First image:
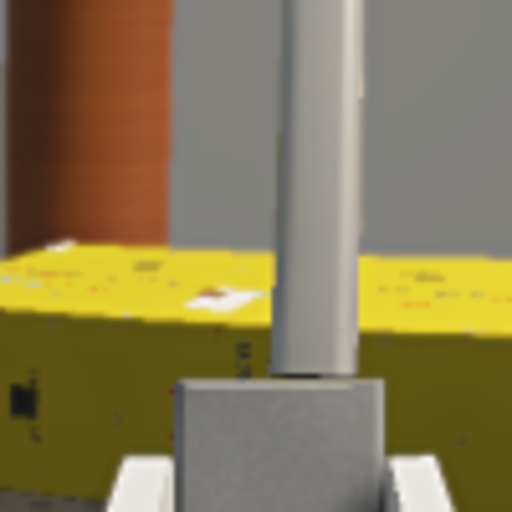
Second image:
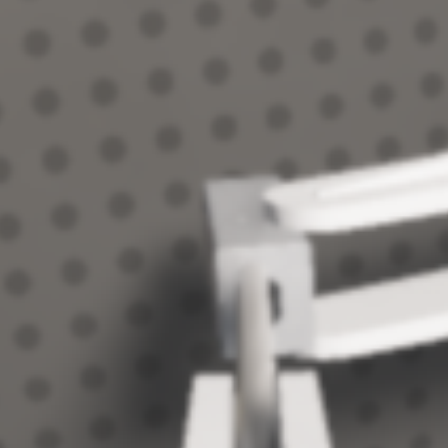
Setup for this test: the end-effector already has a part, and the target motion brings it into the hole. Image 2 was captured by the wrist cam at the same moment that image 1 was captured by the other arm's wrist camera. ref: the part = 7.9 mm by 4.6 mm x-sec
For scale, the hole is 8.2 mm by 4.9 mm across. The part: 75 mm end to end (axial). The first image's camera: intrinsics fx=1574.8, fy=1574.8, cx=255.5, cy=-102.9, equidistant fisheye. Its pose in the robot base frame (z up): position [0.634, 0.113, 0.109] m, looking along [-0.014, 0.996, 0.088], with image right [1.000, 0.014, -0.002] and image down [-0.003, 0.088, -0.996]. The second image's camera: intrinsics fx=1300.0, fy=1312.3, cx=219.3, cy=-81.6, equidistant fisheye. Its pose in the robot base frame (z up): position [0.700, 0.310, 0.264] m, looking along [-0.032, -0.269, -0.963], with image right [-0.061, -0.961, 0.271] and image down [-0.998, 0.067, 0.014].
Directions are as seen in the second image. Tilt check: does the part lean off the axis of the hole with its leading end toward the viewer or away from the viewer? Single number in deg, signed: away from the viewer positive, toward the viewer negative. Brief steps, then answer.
If it were straight, the part would be seen about 18° from end-on
It's seen about 16° from end-on
Its back end leans 18 - 16 = 2° toward the viewer, so its leading end points away from the viewer
So: 2
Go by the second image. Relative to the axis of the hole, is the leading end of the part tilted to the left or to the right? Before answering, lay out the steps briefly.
Leading end at [253, 286]
50 mm back along its center line: [255, 402]
If it were straight, that would be at [287, 413]
The difference has a component of 27.5 px to the left
At about 8.54 px/mm, that's 27.5 / 8.54 = 3.2 mm
Its back end leans asin(3.2 / 50) = 4° that way, so its leading end points to the right
So: right
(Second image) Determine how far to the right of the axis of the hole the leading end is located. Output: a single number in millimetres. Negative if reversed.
-1.2
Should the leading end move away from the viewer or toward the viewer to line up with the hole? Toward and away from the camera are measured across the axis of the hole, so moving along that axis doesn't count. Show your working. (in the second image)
The second image: leading end at [253, 286], hole at [266, 302]
The first image: leading end at [312, 376], hole at [279, 381]
Let g be the gap along the axis, d the offset away from the second image's camera, and s the offset to the right in the second image
s ≈ -1.2 mm
In the second image it looks -3.0 mm out along the axis: 0.33 g + 0.94 d + 0.01 s = -3.0
In the first image it looks 0.4 mm out along the axis: 1.0 g = 0.4
Solving: g = 0.4 mm, d = -3.3 mm
So: away
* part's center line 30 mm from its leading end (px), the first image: [321, 63]
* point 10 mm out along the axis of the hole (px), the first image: [279, 272]
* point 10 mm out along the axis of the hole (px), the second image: [272, 323]
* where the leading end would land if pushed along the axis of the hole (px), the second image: [252, 285]
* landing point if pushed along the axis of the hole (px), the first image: [312, 380]
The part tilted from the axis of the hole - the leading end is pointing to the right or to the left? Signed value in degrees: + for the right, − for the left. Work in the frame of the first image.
-2
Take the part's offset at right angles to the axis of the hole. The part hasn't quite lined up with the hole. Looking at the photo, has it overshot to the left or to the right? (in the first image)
It has overshot to the right.
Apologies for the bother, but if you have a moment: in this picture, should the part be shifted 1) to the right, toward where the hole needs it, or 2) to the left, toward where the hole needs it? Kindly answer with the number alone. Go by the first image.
2
